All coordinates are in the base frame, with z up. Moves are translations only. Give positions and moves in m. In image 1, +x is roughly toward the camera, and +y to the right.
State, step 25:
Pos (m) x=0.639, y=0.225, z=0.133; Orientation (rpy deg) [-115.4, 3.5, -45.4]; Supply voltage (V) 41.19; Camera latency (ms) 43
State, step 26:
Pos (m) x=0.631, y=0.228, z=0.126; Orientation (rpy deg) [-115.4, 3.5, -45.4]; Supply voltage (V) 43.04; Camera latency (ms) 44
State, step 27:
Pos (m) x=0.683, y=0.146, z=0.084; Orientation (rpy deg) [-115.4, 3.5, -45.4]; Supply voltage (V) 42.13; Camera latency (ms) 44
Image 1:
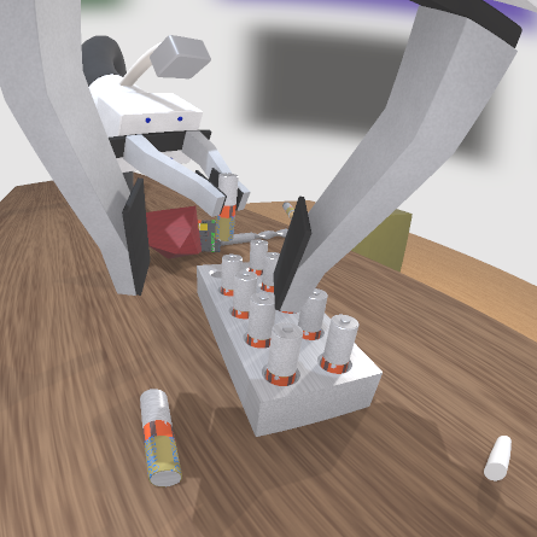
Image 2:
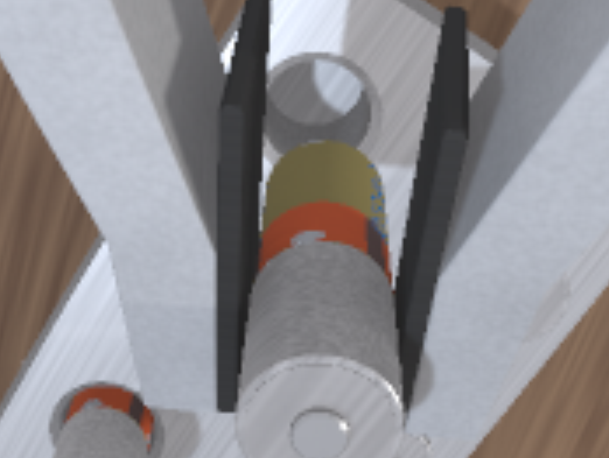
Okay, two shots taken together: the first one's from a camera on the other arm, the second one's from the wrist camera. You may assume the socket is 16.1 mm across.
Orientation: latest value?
[-115.4, 3.5, -45.4]
